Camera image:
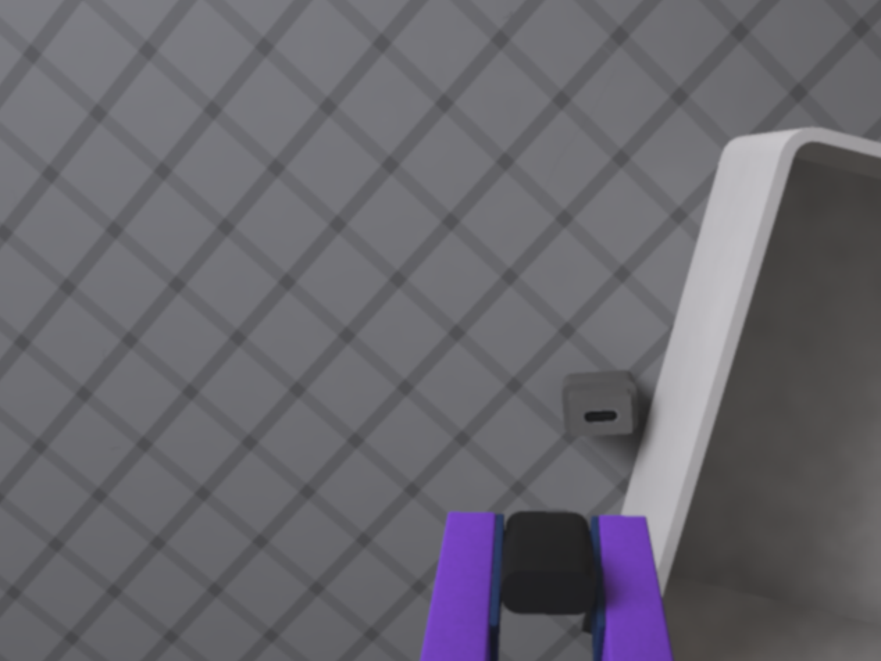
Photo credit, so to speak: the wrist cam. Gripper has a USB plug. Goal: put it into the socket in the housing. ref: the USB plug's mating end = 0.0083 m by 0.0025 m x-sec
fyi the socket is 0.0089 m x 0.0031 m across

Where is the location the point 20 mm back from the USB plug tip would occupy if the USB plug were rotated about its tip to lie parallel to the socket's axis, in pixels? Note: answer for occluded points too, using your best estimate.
(542, 566)

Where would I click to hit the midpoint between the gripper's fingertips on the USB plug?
(546, 535)

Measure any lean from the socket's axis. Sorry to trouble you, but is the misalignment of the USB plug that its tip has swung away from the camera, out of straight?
Yes

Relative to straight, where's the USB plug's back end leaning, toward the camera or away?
It's leaning toward the camera.

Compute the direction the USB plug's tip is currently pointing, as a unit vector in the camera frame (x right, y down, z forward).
[-0.02, -0.19, 0.98]

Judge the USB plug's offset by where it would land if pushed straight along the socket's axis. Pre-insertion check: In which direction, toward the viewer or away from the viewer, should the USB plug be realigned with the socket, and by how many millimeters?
Away from the viewer, 5 mm

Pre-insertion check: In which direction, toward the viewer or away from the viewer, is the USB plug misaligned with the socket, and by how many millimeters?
Toward the viewer, 5 mm

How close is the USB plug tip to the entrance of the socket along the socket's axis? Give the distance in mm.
78 mm

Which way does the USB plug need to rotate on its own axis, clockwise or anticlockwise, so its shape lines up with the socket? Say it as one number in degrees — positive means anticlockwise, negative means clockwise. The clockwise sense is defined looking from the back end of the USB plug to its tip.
+5.9

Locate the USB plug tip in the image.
(546, 514)

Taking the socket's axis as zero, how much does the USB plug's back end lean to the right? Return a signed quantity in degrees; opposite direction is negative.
+2.4

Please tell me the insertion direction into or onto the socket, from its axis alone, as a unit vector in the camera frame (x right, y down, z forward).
[0.02, -0.23, 0.97]

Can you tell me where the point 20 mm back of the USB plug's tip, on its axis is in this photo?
(547, 562)

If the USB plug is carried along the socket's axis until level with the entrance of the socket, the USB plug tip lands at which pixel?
(557, 396)
